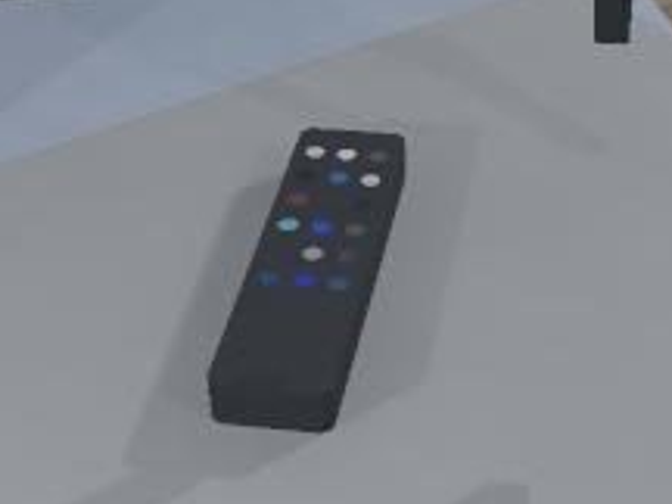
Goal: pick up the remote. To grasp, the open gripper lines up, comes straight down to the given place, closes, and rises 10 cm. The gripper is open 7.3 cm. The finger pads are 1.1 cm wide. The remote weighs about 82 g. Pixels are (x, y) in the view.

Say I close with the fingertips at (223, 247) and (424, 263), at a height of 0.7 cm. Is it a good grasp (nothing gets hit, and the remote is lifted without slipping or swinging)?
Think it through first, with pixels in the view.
Way in: clear.
The fingers overlap it by 1.0 cm from their tips.
Width at the pads: 4.0 cm
Once gripped, the pads press on it head-on.
Weight: about 82 g
Center of mass: (316, 266), 0.9 cm horizontally from the middle of where it's gripped
The pads can hold that.
Answer: Yes.
